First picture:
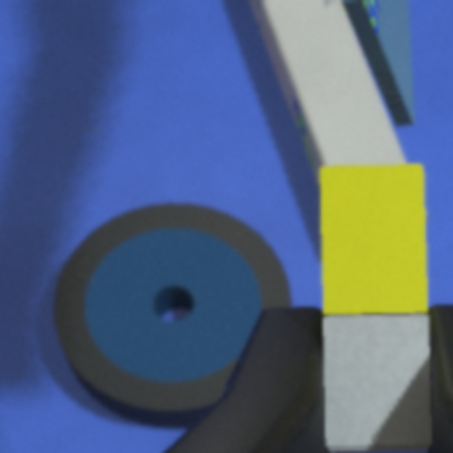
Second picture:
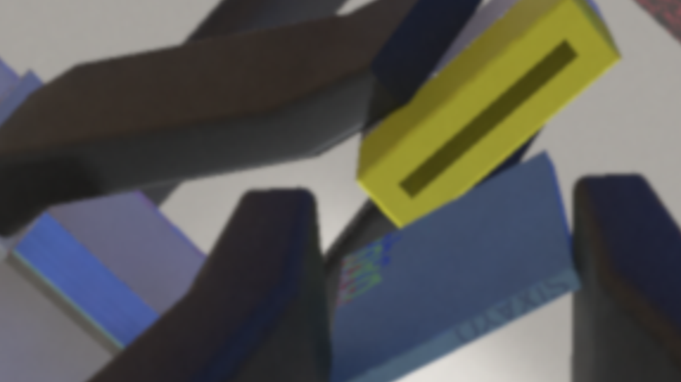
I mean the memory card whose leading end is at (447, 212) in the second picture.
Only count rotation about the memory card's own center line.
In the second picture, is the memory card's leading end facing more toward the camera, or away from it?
Away

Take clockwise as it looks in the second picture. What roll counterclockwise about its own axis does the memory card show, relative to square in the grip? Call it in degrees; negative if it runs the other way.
27

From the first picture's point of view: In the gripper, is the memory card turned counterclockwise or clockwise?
Clockwise

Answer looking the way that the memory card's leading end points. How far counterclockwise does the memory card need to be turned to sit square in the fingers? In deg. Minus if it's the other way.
-27

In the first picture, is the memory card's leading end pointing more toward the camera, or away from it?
Toward
